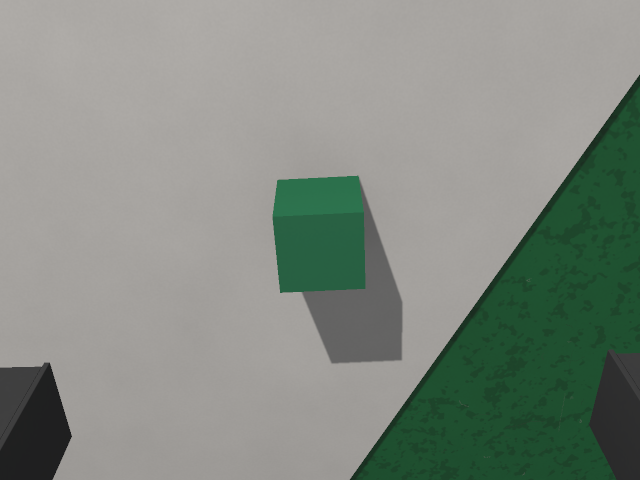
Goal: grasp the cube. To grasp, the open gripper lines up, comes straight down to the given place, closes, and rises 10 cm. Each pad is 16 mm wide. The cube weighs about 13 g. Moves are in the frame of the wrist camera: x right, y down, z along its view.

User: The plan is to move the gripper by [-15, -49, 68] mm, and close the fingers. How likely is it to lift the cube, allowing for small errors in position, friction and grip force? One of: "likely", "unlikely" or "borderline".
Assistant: unlikely
